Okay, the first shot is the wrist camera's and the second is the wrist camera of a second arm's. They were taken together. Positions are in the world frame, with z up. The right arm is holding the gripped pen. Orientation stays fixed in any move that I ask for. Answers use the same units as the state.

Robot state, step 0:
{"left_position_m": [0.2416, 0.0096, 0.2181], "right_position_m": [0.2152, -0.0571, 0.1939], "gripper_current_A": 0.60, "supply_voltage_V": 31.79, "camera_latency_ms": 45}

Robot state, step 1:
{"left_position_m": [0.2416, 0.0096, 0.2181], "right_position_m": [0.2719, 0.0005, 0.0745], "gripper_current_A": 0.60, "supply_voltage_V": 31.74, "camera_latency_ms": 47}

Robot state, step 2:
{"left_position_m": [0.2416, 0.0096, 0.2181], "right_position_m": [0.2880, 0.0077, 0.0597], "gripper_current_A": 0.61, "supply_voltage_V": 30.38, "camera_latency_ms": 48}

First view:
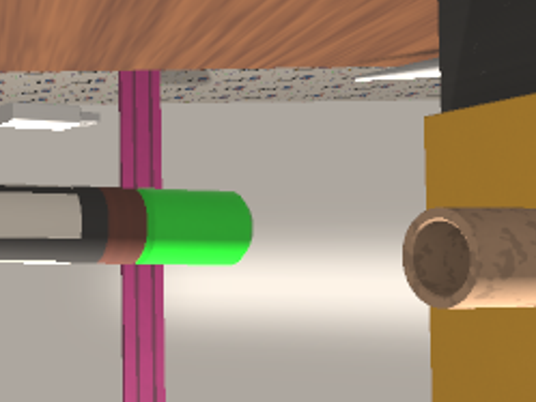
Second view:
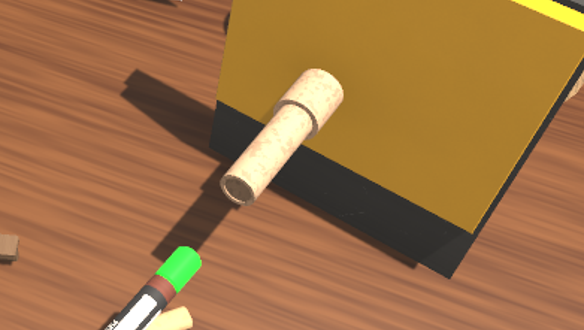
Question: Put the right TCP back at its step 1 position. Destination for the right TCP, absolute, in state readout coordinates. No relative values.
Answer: [0.2719, 0.0005, 0.0745]
